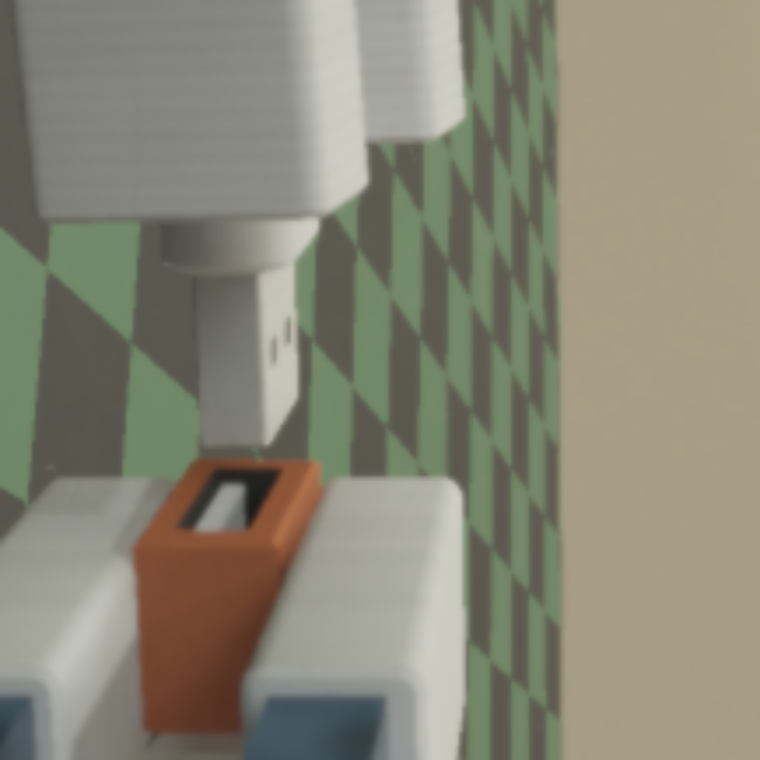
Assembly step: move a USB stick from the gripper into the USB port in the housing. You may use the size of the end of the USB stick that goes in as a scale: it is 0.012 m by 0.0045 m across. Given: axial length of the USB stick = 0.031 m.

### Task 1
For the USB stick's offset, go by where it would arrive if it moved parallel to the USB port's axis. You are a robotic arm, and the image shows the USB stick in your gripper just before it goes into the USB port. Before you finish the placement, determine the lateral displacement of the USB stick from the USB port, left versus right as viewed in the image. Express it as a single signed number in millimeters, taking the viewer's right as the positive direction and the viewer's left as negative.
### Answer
+1.5 mm
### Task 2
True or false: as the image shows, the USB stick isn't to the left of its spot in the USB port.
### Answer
True
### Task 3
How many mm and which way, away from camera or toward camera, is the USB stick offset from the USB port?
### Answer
3.9 mm away from the camera.
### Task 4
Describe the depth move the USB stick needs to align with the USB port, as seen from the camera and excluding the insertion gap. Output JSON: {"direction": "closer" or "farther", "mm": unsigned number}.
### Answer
{"direction": "closer", "mm": 3.9}
